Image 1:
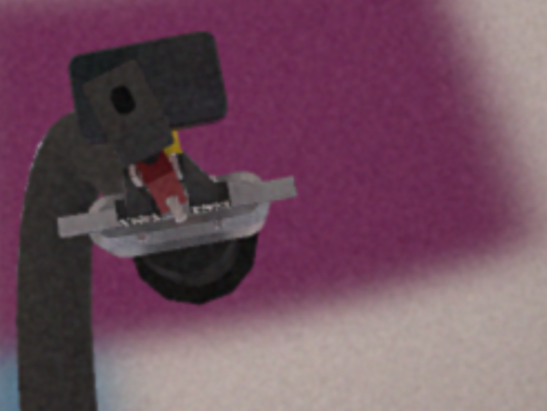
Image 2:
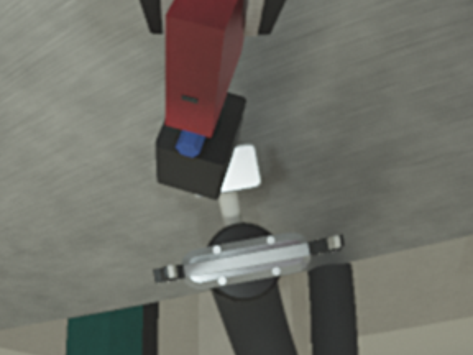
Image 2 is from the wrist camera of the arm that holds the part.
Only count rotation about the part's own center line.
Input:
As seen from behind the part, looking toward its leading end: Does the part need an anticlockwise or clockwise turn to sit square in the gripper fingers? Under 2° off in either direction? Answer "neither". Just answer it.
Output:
anticlockwise
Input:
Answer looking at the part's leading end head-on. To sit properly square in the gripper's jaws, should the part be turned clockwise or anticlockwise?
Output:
clockwise
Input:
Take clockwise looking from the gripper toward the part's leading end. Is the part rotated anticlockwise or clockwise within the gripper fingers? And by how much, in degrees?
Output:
18° clockwise
